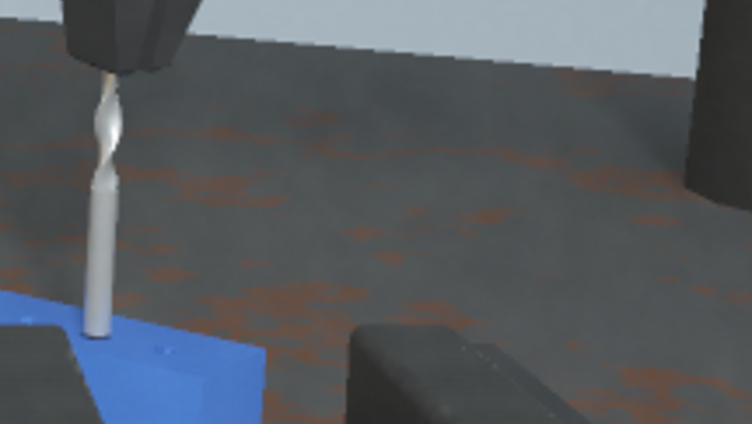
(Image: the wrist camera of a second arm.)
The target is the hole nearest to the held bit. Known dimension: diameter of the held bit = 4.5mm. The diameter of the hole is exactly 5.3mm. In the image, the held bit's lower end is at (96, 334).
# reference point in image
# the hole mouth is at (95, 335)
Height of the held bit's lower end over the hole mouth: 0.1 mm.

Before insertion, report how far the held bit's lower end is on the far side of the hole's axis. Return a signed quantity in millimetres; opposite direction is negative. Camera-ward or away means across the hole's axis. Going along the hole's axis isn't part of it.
-0.1

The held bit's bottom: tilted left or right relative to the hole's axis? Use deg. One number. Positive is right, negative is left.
0

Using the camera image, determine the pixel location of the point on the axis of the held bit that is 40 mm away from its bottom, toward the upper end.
(109, 94)

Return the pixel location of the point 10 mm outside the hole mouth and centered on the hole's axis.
(98, 276)

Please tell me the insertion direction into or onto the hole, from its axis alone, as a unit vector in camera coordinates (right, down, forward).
[-0.02, 0.97, 0.23]

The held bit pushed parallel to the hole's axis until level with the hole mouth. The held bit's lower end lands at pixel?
(96, 335)

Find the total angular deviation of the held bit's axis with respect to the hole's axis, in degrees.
0 degrees
